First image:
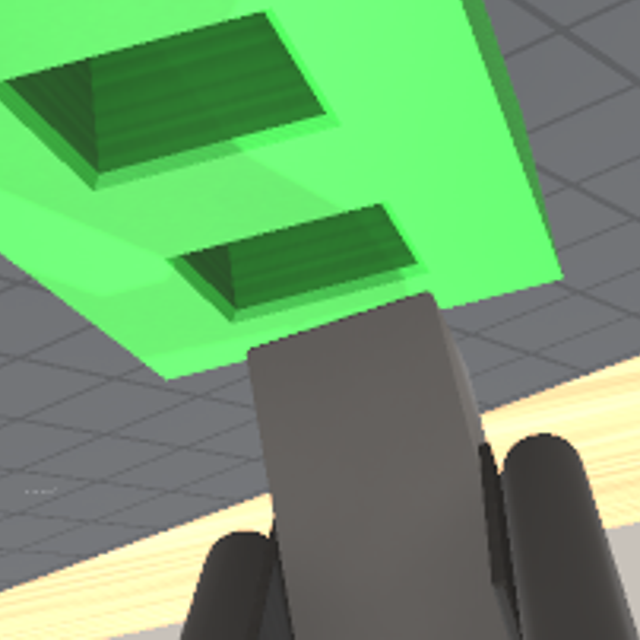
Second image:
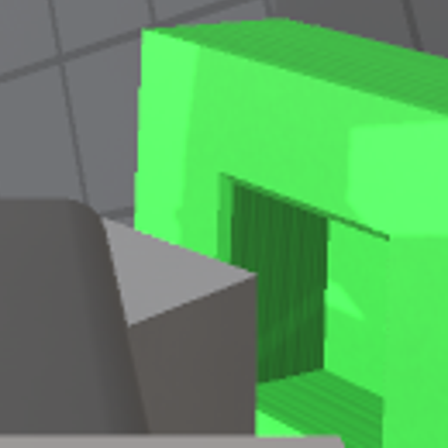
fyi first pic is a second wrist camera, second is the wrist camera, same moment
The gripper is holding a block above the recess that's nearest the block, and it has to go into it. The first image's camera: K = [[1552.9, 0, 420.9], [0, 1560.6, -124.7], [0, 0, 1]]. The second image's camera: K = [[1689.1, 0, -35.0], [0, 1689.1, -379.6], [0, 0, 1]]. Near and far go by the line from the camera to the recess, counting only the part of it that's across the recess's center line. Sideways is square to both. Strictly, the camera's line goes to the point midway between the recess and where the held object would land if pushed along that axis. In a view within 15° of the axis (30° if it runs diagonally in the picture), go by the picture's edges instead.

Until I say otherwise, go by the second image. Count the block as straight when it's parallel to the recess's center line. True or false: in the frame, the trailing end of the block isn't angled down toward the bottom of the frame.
False
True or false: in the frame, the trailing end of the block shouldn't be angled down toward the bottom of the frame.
True
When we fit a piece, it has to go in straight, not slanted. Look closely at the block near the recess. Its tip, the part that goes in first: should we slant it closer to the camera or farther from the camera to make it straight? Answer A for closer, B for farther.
A
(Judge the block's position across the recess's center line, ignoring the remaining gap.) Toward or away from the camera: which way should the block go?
Toward the camera
